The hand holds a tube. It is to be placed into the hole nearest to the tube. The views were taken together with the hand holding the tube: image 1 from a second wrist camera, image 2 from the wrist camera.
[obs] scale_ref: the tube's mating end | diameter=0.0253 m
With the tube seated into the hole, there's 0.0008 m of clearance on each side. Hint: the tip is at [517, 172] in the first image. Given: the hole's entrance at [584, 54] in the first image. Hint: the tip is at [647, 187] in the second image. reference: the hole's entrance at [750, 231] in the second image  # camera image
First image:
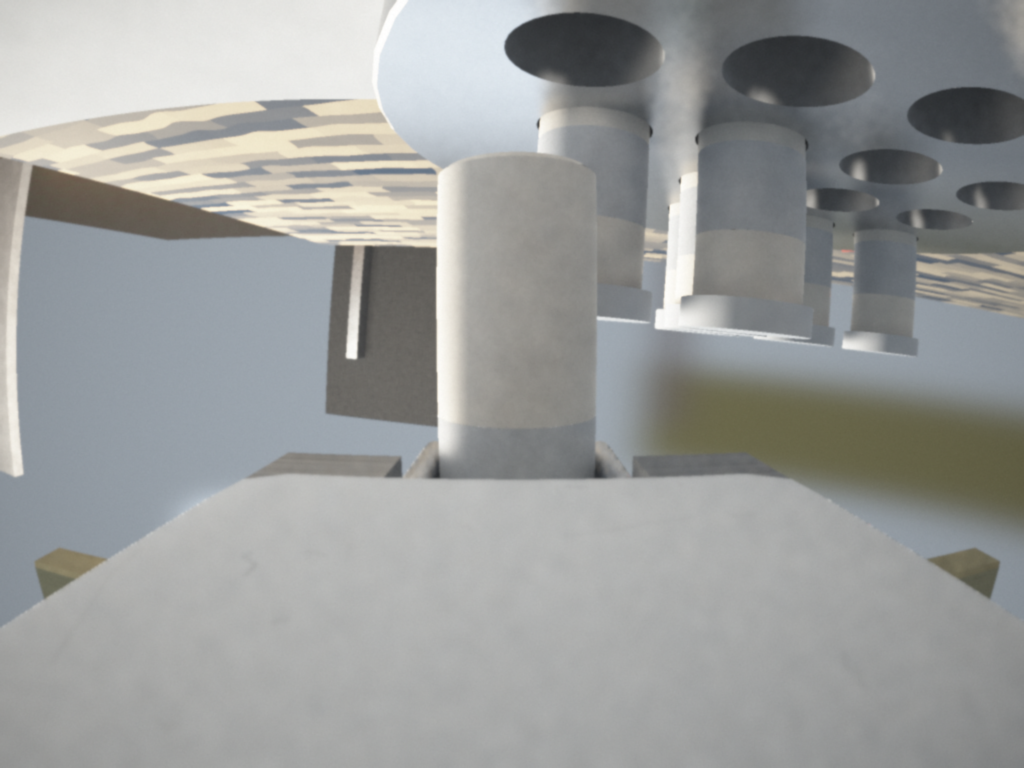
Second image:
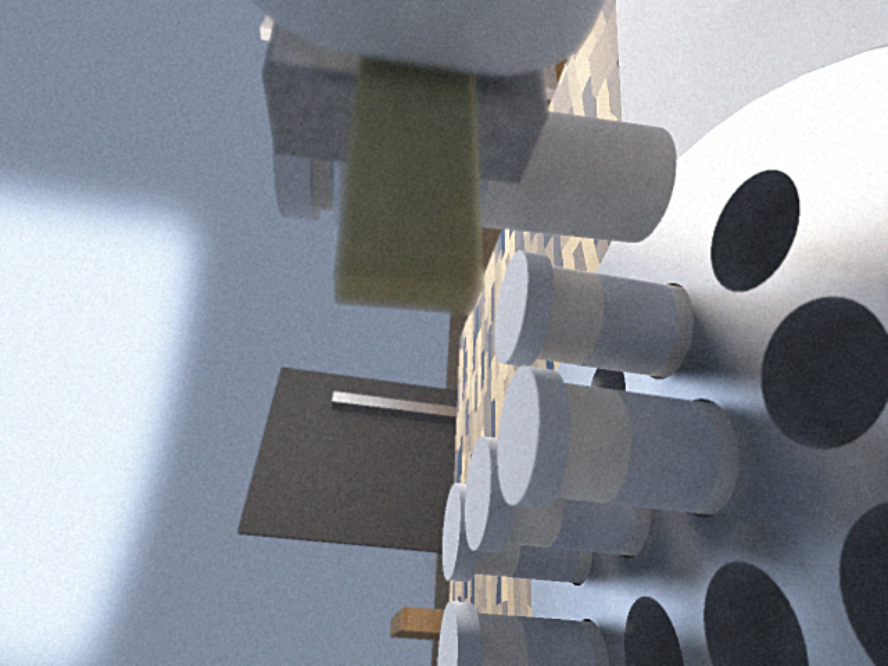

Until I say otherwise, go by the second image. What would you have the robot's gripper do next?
Tilt the tube's rear end 3° toward the top of the picture and 3° away from the viewer, pivoting on its tip. Move the tube 5.2 mm toward the bottom of the picture and 8.3 mm toward the viewer. Then push it straight in.
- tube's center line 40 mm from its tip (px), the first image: [517, 419]
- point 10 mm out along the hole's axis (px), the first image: [581, 105]
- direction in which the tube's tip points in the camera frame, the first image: [0.00, -0.99, -0.10]
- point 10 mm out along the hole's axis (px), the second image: [708, 223]
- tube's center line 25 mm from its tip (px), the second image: [541, 174]
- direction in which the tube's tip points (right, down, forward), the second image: [0.99, 0.07, 0.15]
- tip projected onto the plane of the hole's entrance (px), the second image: [736, 204]
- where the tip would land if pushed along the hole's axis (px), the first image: [527, 54]

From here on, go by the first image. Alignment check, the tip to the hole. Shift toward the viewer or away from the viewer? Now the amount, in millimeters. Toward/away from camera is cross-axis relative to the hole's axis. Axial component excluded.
toward, 1.7 mm

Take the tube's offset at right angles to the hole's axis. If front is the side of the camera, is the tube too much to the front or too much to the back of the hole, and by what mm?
Too much to the back, 1.7 mm.
